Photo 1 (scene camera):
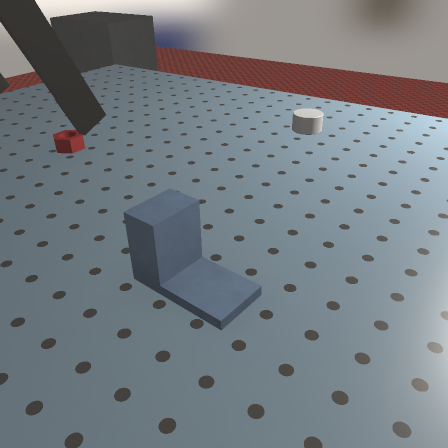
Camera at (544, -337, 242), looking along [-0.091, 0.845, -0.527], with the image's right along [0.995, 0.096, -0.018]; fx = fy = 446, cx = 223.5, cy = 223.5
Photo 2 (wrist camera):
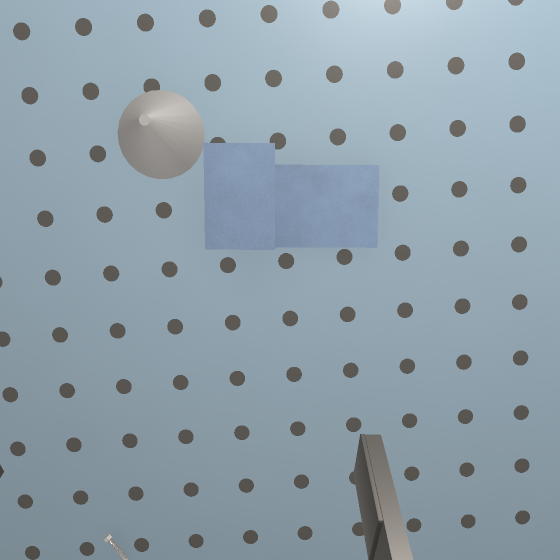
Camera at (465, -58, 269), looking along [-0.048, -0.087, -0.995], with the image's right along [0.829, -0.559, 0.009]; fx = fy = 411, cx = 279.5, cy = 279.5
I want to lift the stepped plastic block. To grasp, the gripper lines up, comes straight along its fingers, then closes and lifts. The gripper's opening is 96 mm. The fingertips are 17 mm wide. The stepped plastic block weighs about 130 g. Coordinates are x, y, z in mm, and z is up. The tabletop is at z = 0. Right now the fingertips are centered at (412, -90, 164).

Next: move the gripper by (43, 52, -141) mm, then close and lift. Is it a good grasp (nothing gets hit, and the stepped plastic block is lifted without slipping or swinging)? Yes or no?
Yes

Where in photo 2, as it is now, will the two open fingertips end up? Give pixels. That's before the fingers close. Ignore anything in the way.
(161, 220) and (324, 222)

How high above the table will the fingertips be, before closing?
23 mm

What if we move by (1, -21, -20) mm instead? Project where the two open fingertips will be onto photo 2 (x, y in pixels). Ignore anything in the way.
(81, 470) and (382, 472)
